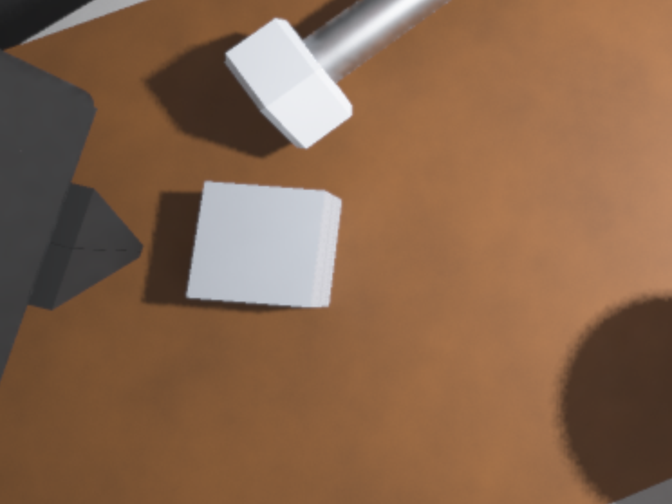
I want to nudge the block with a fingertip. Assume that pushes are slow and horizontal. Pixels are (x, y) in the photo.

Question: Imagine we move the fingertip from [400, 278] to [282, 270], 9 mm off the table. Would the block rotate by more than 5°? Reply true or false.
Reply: true
